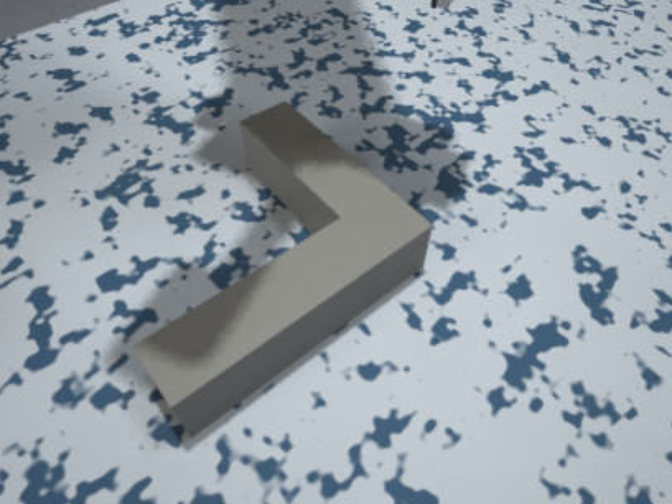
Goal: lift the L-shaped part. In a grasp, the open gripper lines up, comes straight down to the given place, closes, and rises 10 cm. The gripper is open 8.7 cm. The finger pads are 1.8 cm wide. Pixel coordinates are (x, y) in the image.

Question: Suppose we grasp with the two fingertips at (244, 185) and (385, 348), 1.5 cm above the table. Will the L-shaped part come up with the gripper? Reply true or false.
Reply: true
